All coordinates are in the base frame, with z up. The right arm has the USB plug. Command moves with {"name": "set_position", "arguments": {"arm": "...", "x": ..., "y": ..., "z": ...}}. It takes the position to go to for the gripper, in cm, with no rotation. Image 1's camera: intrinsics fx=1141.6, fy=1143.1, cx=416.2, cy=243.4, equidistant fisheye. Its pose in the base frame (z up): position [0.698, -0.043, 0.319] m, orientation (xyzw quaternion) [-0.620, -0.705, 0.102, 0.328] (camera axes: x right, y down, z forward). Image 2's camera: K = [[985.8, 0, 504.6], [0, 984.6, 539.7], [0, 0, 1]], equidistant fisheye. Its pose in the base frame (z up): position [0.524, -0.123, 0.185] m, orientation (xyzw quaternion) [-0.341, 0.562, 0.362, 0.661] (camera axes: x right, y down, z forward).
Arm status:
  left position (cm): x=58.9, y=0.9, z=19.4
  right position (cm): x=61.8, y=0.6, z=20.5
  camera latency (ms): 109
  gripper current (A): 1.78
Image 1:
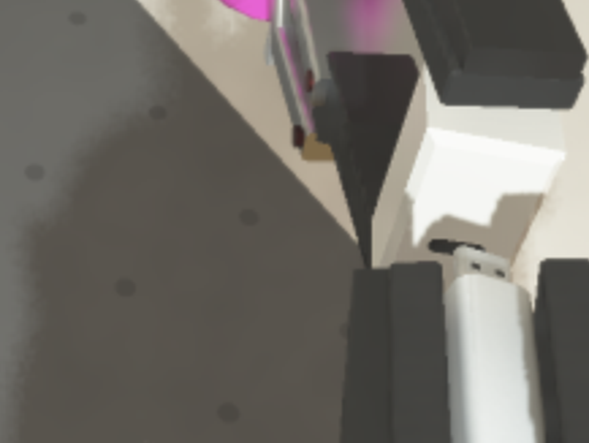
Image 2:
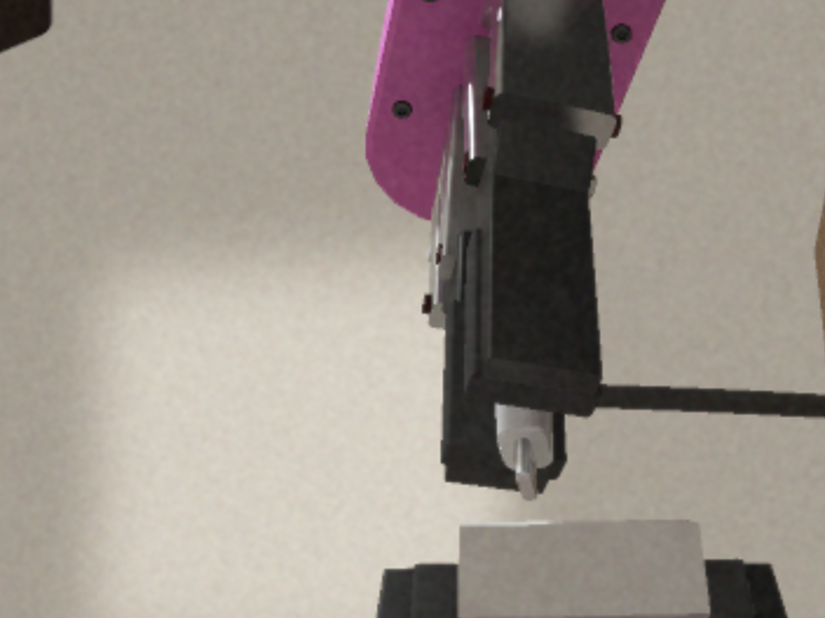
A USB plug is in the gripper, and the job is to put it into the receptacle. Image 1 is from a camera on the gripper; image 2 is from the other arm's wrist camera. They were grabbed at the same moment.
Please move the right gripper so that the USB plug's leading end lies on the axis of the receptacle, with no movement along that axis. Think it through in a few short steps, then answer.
Now at x=61.8, y=0.6, z=20.5
Move by x=0.1, y=0.1, z=-1.1
x: 61.8 + 0.1 = 61.9
y: 0.6 + 0.1 = 0.7
z: 20.5 - 1.1 = 19.4
Answer: {"name": "set_position", "arguments": {"arm": "right", "x": 61.9, "y": 0.7, "z": 19.4}}
